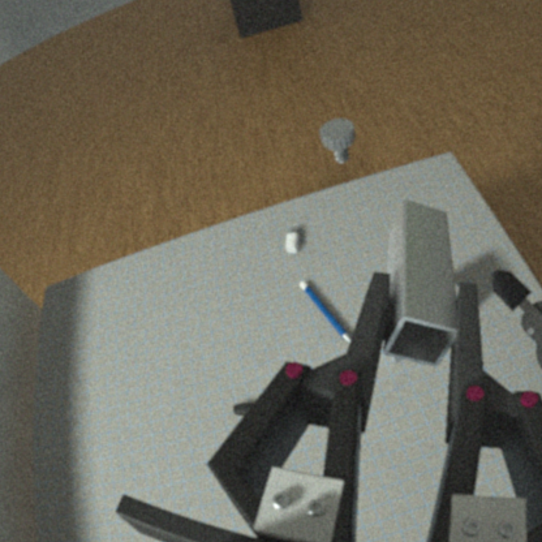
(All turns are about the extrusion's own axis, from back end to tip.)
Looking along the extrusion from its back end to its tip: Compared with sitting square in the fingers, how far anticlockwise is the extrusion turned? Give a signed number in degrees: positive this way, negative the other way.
-16.6
